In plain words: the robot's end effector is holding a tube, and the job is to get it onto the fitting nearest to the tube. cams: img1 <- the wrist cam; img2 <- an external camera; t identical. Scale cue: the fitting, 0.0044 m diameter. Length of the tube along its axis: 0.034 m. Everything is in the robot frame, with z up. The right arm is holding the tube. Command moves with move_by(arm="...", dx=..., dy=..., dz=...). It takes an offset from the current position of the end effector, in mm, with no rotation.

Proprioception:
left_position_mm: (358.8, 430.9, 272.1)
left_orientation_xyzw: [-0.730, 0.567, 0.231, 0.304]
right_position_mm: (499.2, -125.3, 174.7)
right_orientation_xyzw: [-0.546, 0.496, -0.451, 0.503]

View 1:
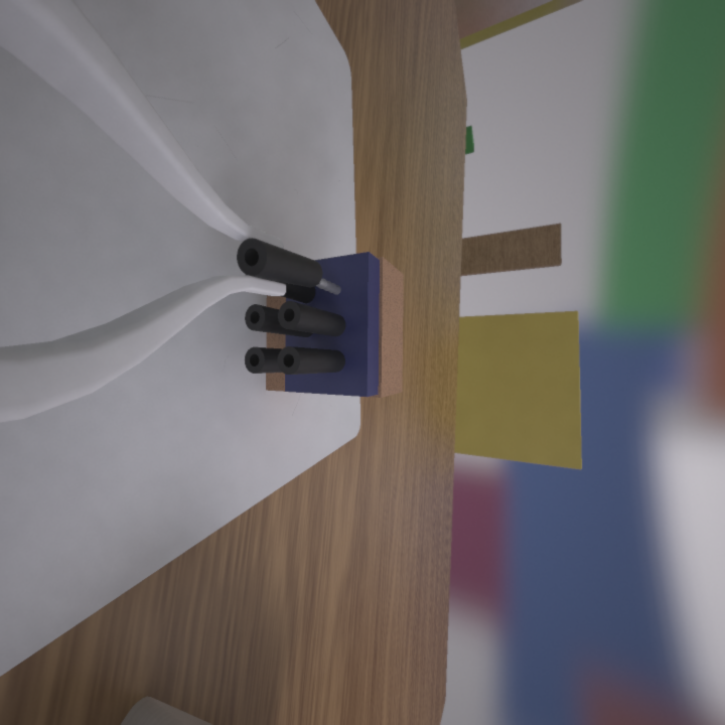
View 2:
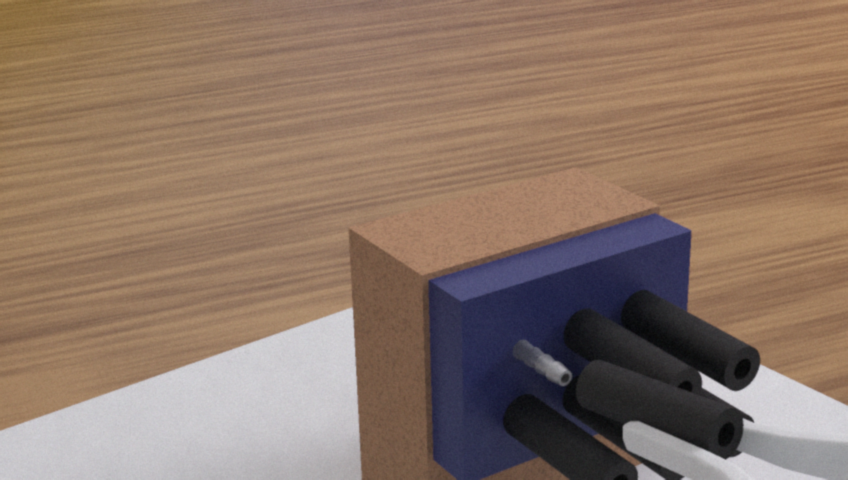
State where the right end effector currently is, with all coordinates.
(499.2, -125.3, 174.7)

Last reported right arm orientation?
[-0.546, 0.496, -0.451, 0.503]
